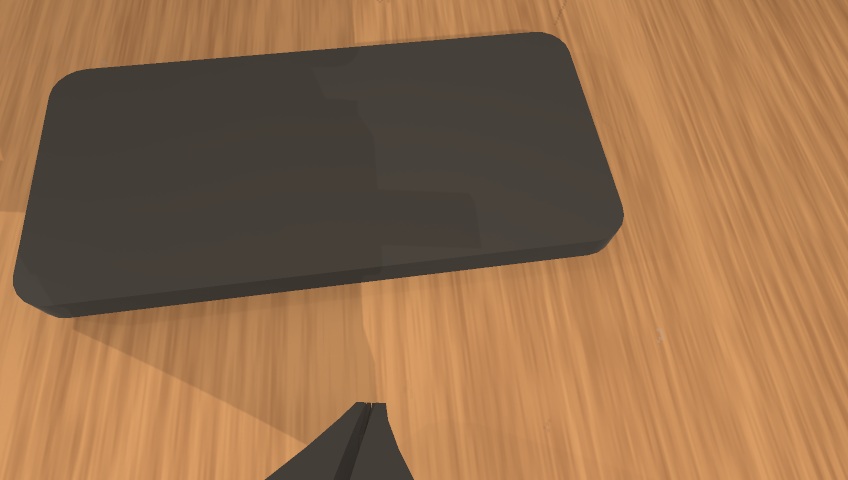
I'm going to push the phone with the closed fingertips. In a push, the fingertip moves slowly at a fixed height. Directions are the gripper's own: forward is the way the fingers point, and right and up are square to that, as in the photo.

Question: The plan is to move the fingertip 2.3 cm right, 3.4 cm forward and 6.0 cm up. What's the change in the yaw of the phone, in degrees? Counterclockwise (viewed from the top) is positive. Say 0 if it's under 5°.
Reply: 22

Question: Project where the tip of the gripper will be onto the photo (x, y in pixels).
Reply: [472, 173]

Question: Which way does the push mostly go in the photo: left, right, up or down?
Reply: up

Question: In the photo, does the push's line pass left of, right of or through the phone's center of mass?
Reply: Right of it

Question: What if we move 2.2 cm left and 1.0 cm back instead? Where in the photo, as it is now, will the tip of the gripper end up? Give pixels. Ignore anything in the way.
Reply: [257, 454]
